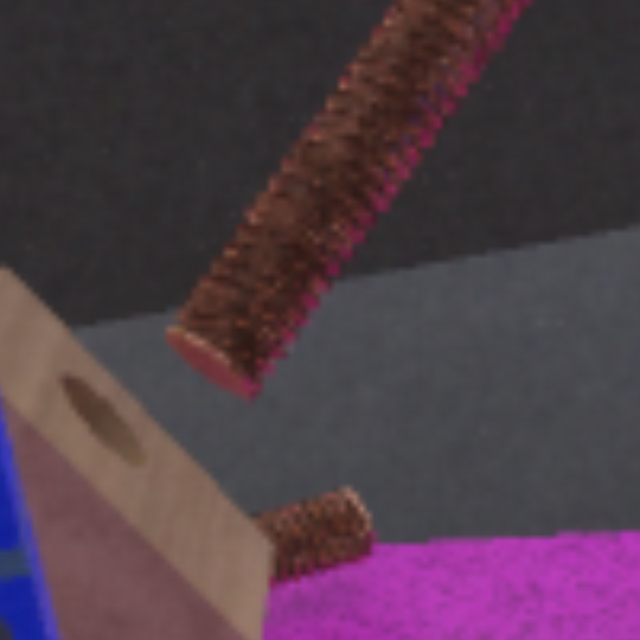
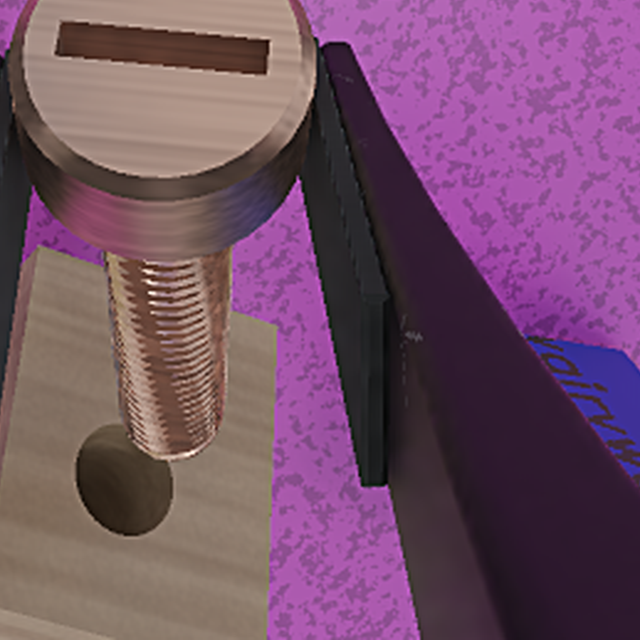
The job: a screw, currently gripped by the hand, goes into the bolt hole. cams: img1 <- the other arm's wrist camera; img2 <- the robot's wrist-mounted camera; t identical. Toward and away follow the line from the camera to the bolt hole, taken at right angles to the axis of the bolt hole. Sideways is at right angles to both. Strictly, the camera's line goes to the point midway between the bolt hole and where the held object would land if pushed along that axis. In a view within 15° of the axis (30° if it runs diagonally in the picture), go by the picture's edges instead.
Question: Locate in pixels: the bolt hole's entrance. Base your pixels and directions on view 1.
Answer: [104, 421]
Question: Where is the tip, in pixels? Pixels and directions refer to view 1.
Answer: [209, 367]
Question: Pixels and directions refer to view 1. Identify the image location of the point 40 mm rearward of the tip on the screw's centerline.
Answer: [451, 17]
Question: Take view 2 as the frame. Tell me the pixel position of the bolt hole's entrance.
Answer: [124, 478]
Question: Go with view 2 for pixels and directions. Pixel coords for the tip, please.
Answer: [172, 407]
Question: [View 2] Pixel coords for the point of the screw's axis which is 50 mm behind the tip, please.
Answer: [165, 166]
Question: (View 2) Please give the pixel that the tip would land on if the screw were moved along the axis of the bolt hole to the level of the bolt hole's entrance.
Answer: [122, 451]
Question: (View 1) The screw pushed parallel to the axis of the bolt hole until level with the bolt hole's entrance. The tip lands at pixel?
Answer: [125, 440]
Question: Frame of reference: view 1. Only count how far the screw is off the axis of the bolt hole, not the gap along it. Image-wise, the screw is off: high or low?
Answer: Low
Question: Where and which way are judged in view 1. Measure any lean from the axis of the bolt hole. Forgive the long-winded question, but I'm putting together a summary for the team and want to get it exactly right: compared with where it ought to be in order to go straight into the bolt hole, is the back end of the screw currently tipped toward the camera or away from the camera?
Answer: Away
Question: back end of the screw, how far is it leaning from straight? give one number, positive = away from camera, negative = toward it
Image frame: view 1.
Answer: +25°
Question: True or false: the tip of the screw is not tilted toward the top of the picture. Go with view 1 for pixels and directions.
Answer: True
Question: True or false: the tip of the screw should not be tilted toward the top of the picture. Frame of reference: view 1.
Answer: False
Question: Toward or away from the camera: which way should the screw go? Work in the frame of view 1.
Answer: Toward the camera
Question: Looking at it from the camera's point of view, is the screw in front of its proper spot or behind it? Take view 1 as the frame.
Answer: behind
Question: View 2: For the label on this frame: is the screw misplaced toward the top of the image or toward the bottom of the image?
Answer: Top
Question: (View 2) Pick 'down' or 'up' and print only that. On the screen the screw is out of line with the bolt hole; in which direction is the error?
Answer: up
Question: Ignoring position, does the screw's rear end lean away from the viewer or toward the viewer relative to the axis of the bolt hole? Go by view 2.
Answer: toward
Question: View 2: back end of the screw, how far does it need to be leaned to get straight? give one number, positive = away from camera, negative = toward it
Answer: +25°
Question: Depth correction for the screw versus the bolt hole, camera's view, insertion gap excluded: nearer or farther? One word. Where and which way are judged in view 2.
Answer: nearer
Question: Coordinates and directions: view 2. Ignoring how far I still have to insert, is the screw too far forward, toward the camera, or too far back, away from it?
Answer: It's too far back.
